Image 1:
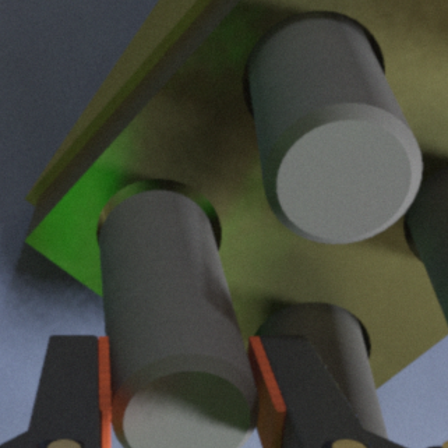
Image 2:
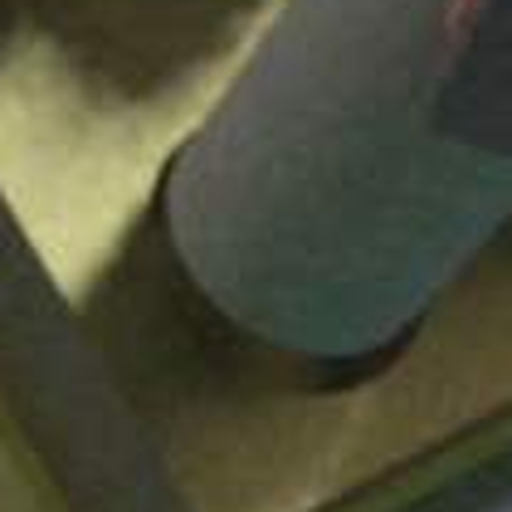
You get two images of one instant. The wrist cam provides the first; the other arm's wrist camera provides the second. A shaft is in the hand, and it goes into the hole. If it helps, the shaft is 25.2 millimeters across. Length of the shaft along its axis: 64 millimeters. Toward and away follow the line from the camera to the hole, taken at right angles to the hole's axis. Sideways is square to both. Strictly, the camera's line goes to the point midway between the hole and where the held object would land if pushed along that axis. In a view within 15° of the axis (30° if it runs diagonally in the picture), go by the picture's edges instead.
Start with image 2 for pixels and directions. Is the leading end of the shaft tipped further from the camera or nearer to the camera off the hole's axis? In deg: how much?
Nearer, 6.2°
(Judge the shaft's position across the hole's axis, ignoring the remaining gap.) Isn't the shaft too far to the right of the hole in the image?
No
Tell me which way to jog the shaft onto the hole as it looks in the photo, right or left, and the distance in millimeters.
Right, 0.6 millimeters
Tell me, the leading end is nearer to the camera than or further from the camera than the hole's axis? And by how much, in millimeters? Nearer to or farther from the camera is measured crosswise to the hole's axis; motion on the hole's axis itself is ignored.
Nearer, 1.1 mm
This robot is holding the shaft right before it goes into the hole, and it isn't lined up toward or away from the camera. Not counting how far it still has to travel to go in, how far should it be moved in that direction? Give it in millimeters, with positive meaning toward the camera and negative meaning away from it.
-1.1 mm
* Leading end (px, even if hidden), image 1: [154, 237]
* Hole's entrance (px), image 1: [158, 235]
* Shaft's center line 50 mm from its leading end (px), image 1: [177, 370]
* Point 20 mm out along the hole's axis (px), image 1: [155, 281]
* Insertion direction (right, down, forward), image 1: [0.10, -0.53, 0.84]
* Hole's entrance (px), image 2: [291, 250]
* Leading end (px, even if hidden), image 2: [290, 241]
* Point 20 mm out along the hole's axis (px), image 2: [383, 154]
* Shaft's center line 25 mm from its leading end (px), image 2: [416, 86]
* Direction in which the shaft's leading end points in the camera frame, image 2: [-0.43, 0.42, 0.80]
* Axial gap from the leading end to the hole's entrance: 2.6 mm
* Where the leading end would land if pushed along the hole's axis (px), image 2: [279, 252]
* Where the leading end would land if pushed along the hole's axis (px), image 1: [155, 231]
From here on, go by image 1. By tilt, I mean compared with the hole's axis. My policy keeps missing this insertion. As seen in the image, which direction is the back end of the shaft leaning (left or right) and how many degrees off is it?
Right, 6.8 degrees
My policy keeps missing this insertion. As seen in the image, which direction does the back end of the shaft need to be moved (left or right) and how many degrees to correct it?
Left, 6.8 degrees
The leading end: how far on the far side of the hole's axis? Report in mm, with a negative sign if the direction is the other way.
-1.0
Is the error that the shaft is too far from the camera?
No
